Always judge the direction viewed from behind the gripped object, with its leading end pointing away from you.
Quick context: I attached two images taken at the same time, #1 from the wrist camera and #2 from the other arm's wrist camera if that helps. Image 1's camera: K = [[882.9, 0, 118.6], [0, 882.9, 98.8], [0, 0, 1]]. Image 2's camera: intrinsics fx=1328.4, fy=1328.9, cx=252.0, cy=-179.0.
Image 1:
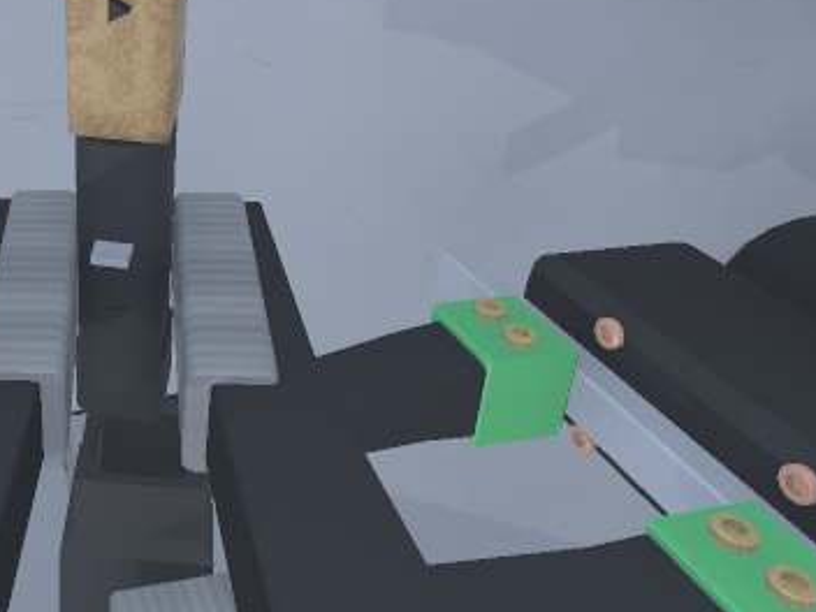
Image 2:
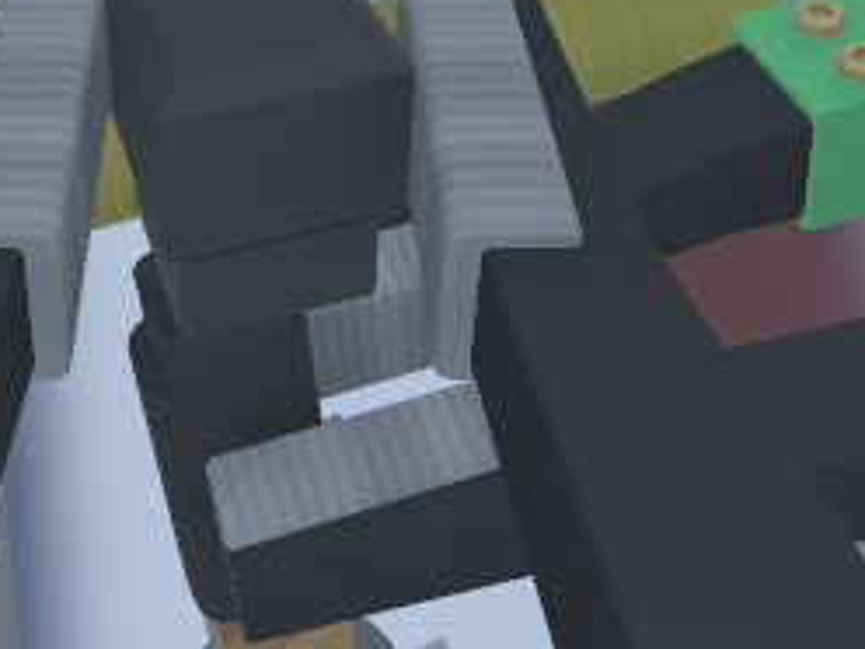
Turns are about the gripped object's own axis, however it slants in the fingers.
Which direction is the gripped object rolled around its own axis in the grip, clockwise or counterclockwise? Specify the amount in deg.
Clockwise, 10 degrees

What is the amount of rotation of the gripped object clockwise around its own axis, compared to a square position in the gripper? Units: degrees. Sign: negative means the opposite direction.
10

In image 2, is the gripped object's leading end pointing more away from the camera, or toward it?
Toward
